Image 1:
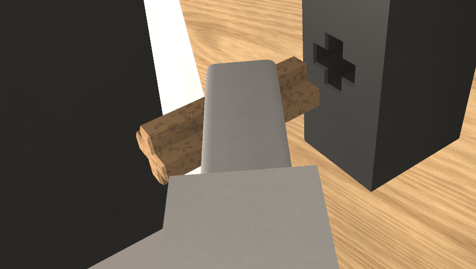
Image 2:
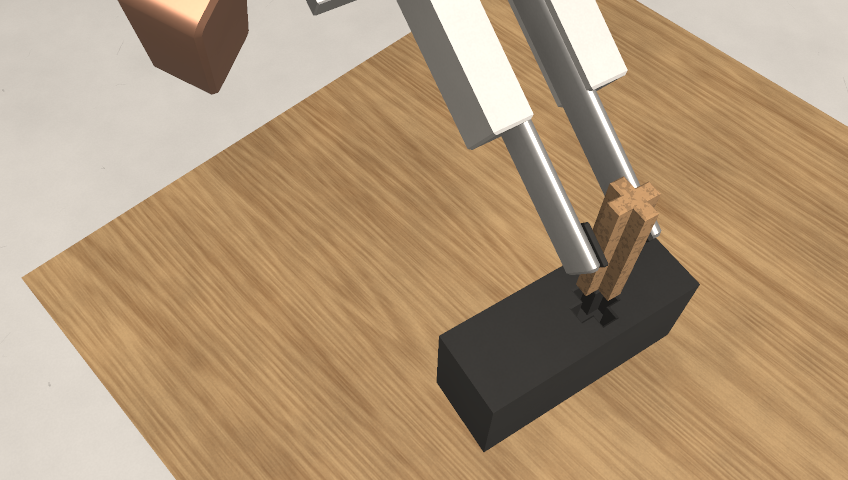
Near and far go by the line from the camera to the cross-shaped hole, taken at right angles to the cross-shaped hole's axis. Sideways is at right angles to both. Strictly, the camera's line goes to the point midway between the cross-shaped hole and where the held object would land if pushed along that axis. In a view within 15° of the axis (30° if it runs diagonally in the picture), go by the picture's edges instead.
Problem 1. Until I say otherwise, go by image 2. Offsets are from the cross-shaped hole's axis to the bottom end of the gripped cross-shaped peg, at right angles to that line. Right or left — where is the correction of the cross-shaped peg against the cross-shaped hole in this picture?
Right
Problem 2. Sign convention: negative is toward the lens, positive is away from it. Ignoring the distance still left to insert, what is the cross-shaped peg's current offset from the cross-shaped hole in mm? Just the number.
1
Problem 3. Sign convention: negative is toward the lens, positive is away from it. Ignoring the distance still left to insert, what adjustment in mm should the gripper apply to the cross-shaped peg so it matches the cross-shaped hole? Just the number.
-1
